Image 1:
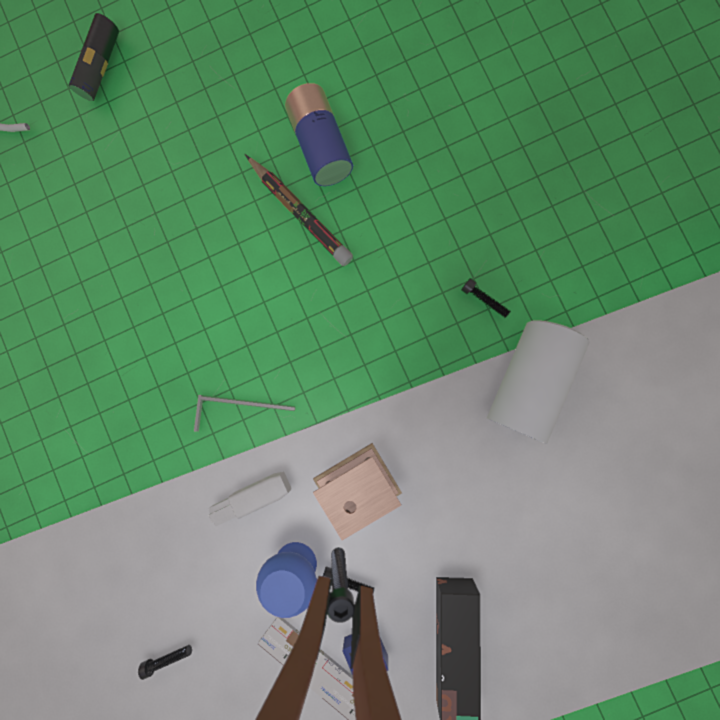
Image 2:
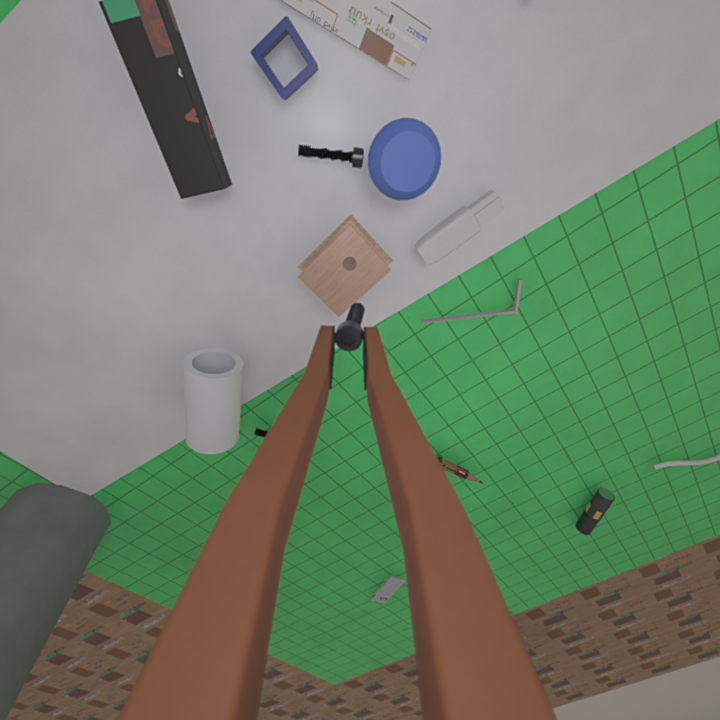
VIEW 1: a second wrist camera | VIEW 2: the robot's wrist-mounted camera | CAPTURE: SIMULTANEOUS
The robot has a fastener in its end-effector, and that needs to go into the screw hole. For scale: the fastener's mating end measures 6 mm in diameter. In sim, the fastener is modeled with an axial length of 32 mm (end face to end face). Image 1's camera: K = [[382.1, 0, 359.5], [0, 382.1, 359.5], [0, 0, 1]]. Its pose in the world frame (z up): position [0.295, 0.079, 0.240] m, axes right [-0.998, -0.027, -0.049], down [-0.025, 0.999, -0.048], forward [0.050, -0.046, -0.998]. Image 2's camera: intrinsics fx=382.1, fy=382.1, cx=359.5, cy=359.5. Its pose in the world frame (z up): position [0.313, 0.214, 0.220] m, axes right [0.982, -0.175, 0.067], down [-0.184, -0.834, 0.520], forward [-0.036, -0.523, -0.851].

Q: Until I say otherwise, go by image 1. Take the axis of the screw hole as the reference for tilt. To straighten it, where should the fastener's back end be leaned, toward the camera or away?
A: It should be leaned toward the camera.
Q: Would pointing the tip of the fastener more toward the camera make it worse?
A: Yes
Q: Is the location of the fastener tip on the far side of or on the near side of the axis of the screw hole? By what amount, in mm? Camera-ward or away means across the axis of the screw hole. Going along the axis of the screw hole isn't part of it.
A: near side, 4 mm
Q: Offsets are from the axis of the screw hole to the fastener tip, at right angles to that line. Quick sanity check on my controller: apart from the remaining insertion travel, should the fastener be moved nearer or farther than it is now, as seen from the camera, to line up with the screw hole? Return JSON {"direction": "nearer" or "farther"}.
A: {"direction": "farther"}
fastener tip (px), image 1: (338, 553)
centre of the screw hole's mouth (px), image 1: (350, 507)
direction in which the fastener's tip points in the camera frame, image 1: [-0.08, -0.09, 0.99]
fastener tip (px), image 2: (357, 309)
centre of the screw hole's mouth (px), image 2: (349, 263)
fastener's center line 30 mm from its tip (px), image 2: (348, 337)
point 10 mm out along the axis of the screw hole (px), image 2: (349, 268)
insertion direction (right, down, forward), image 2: [-0.02, -0.47, 0.88]
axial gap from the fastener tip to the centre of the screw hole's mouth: 58 mm
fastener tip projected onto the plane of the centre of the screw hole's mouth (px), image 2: (356, 270)
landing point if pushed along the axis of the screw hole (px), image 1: (345, 499)
